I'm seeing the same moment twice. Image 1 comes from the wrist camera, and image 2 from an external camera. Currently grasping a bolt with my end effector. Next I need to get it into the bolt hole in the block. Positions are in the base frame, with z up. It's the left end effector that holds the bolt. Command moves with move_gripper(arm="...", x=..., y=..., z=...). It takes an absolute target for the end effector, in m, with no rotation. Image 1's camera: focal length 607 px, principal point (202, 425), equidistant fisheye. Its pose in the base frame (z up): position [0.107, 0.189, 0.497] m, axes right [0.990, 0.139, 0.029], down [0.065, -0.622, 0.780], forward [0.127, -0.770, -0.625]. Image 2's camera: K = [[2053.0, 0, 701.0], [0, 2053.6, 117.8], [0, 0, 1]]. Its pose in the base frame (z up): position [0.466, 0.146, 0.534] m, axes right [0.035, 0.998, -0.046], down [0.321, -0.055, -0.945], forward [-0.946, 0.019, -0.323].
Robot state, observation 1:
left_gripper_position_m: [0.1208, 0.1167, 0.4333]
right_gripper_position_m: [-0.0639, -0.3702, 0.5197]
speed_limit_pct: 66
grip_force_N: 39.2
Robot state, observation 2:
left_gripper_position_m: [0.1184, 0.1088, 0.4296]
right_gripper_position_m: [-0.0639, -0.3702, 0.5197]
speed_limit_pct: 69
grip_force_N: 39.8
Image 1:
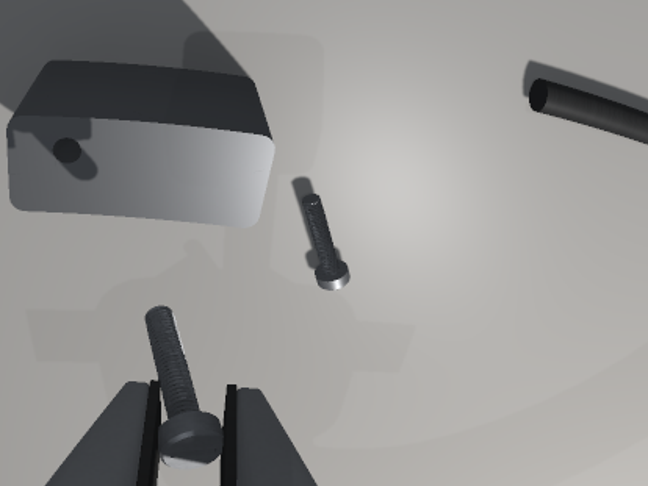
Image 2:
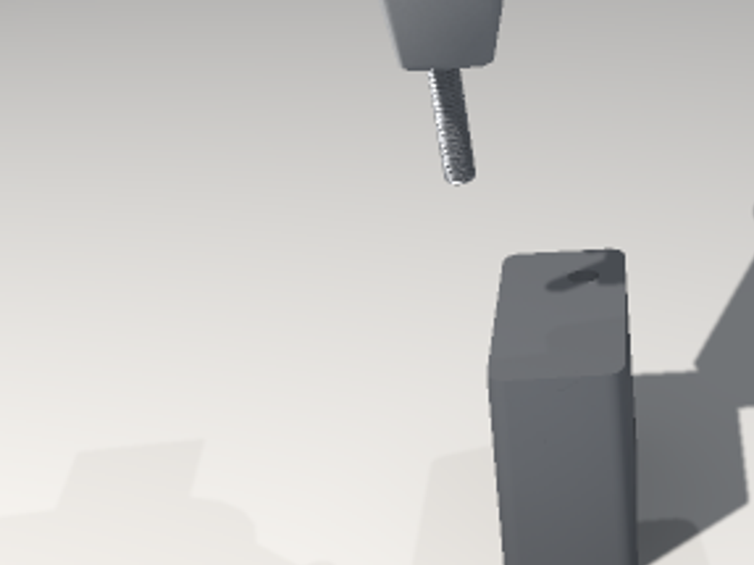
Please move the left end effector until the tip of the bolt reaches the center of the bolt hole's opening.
move_gripper(arm="left", x=0.0954, y=0.1289, z=0.3988)
